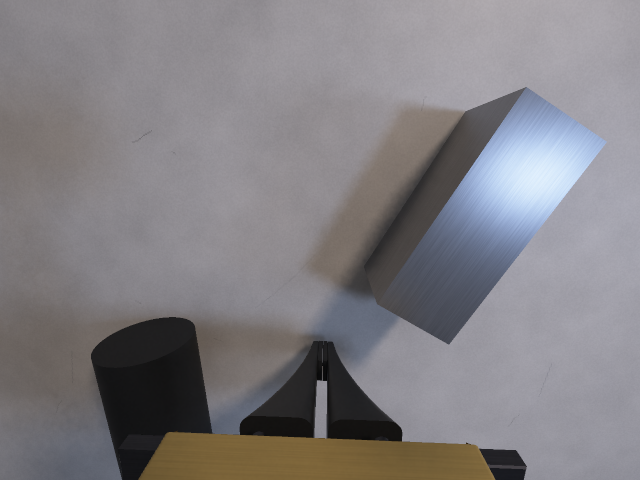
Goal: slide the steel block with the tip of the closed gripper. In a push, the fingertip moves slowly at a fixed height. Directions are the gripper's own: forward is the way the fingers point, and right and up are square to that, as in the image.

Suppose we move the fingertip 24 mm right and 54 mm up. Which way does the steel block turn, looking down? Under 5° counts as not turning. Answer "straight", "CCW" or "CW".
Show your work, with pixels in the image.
The push goes from (322, 350) to (378, 247).
In the image, it goes mostly up.
The center of mass is at (457, 218). Projected to the push's height, it's at (443, 212).
The push's line passes left of the center of mass.
Pushing up, left of the center of mass, turns it clockwise.
Answer: CW
